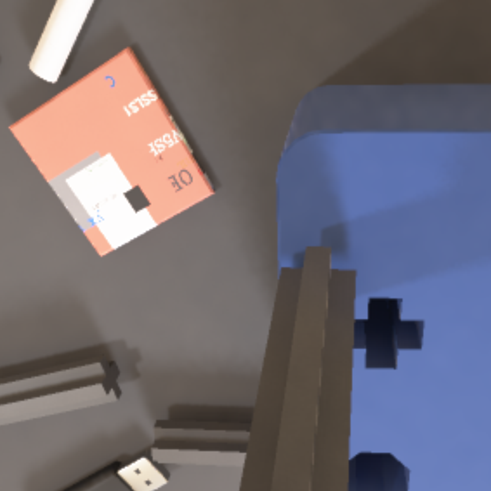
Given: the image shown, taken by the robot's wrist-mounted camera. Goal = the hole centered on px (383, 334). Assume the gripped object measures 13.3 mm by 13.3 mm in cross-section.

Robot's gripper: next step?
Tilt the gripped object's rear end 2.9 deg right and 11.6 deg to the near side, pivoting on its tip. Move the gripped object 11.5 mm right and 13.3 mm to the far side. Then guide it straight in.

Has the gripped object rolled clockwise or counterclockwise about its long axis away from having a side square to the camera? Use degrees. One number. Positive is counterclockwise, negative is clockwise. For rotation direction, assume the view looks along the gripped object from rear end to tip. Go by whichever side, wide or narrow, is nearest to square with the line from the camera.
4.7

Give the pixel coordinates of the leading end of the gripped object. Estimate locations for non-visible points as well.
[318, 279]

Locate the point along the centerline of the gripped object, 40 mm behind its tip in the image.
[299, 446]

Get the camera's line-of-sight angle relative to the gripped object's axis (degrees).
34.2 deg

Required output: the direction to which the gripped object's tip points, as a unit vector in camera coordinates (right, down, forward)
[0.10, -0.67, 0.73]

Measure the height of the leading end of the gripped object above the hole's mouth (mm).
3.1 mm

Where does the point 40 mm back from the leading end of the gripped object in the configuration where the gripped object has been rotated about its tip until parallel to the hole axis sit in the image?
[310, 398]

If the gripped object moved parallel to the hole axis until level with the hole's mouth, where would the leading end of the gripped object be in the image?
[318, 272]

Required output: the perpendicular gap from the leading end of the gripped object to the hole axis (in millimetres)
17.6 mm
